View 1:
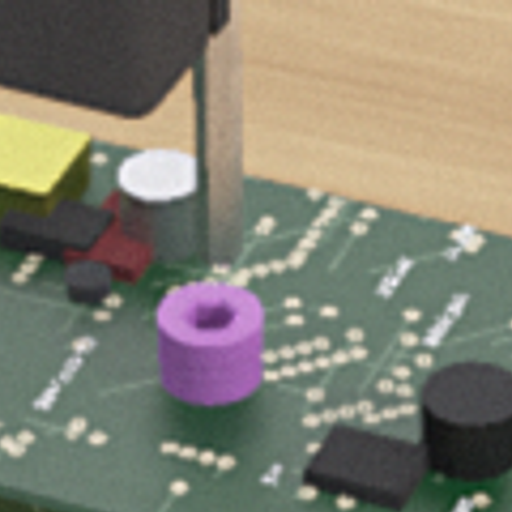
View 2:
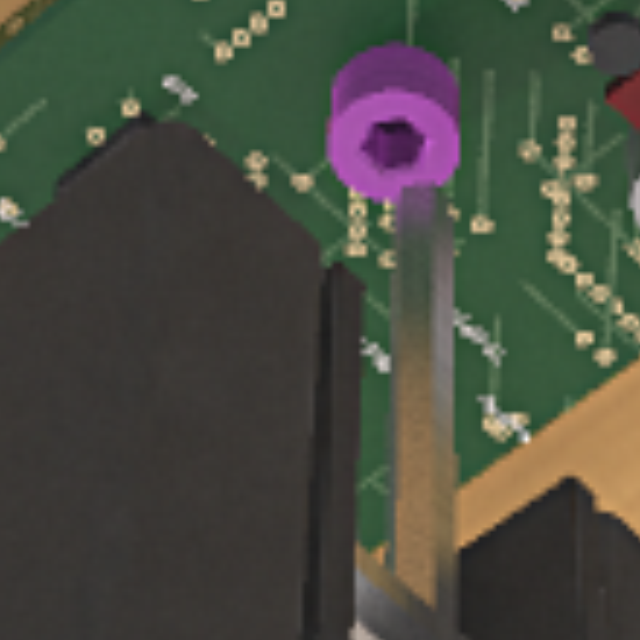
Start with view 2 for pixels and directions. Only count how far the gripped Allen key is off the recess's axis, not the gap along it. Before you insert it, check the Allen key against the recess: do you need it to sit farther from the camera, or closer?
Closer
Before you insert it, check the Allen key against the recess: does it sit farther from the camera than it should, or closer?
Farther
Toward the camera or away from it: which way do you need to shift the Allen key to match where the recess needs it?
Toward
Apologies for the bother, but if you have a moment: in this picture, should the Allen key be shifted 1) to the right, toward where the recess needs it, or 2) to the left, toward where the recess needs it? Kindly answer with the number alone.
2
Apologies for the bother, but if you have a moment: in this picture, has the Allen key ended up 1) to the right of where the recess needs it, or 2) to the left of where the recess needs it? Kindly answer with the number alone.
1
